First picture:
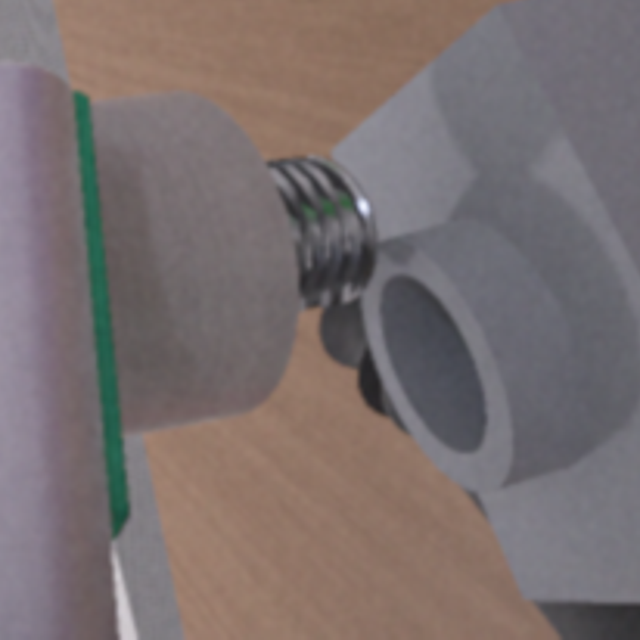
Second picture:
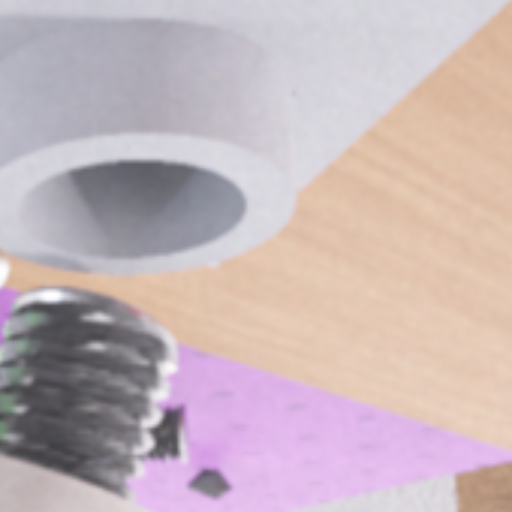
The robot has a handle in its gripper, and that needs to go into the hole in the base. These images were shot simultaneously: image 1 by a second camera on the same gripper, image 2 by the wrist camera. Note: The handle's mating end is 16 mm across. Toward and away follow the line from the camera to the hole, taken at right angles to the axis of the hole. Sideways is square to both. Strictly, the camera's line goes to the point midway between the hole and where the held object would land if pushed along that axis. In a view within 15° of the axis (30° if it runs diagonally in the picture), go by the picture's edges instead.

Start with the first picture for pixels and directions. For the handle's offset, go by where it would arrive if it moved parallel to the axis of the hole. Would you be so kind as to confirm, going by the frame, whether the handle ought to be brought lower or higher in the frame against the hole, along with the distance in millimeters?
Lower, 15 mm
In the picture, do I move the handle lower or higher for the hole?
Move it lower in the picture.
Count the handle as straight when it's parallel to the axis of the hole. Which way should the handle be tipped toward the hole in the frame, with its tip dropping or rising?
rising
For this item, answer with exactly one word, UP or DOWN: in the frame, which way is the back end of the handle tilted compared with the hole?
UP
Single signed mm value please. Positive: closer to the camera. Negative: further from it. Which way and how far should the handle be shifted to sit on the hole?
4
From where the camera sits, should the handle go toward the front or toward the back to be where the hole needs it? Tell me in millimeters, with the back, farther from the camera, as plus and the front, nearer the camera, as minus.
-4 mm
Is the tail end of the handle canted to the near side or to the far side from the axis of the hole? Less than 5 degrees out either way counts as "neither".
Near side
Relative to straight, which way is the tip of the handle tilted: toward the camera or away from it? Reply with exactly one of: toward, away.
away
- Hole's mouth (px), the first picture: [429, 361]
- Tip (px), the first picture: [327, 227]
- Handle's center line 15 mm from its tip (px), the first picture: [215, 244]
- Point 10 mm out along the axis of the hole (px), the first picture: [340, 388]
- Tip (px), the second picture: [96, 326]
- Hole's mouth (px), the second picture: [131, 213]
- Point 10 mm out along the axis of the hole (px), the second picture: [131, 338]
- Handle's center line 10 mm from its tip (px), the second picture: [62, 428]
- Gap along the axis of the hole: 4 mm
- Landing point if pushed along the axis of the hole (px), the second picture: [96, 288]
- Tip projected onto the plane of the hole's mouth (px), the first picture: [357, 219]
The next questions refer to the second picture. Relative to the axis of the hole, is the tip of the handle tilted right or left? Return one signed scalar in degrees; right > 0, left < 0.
17
